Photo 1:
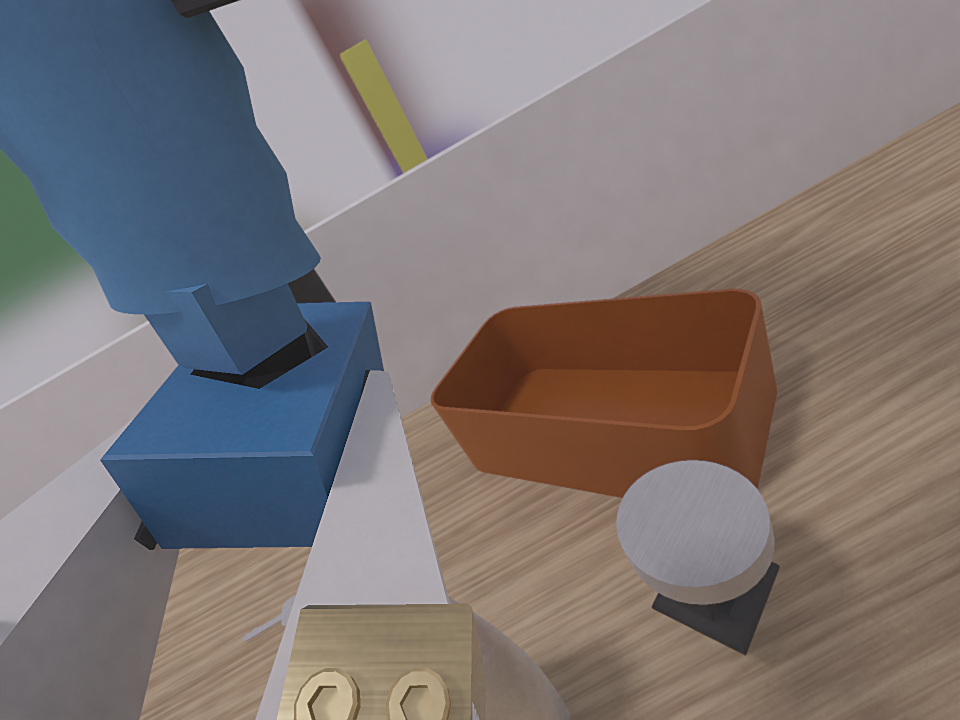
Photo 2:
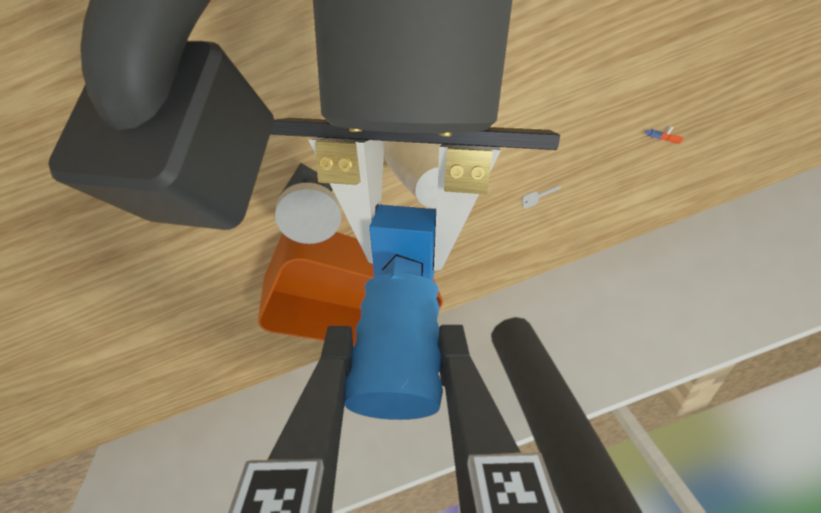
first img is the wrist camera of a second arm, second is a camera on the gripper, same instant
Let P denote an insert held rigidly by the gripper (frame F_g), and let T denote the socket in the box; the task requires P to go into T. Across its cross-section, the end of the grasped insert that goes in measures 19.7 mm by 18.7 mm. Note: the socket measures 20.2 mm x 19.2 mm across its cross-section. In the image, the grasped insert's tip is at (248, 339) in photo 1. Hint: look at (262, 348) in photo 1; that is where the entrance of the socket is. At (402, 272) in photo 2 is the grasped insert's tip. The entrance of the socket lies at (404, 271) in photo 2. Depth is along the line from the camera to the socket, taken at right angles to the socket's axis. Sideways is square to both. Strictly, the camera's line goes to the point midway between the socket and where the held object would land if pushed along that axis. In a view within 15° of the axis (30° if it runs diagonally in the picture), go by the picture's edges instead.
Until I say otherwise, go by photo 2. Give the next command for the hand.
Swing the insert's rear end 7 deg left and 3 deg away from the camera, pivoting on its tip. Move the insert 2.6 mm away from the camera. Then slide it straight in.
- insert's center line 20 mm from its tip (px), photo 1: (181, 220)
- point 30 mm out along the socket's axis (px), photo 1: (195, 162)
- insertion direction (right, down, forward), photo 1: [0.04, 0.81, 0.59]
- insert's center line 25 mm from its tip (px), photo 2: (399, 311)
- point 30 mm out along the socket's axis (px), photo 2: (390, 319)
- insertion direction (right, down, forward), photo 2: [0.17, -0.61, 0.77]
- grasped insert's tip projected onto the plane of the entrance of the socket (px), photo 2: (404, 267)
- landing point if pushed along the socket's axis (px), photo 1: (255, 358)
